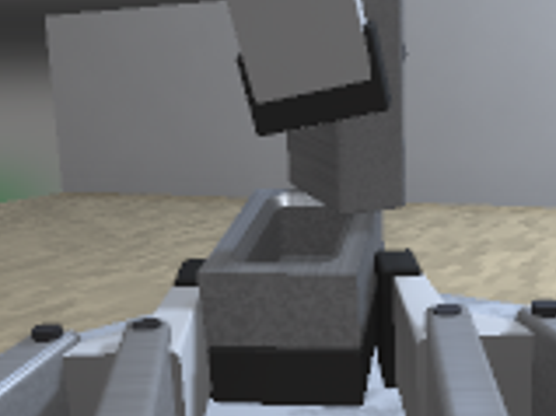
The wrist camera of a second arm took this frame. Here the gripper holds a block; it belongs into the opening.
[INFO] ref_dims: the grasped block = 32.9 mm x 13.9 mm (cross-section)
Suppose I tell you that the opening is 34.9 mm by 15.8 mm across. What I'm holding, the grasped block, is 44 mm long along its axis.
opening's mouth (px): [299, 225]
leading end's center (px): [343, 194]
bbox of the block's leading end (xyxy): [289, 176, 405, 215]
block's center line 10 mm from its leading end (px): [342, 145]
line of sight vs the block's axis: 77°
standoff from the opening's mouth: 1.6 mm
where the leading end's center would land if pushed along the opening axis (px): [344, 202]
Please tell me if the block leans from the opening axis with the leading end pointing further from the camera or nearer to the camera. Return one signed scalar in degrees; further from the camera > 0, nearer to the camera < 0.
-5
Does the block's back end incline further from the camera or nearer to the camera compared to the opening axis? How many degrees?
5° further
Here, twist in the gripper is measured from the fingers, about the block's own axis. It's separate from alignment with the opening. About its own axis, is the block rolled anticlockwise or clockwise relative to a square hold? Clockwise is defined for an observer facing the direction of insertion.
anticlockwise
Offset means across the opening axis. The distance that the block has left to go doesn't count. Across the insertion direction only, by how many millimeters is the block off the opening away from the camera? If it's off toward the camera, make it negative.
+12.3 mm
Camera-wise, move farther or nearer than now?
Nearer
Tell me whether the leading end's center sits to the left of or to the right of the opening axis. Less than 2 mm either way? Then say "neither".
right
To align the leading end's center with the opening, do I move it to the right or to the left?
left
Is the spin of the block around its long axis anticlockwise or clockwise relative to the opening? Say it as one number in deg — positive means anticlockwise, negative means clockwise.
+28
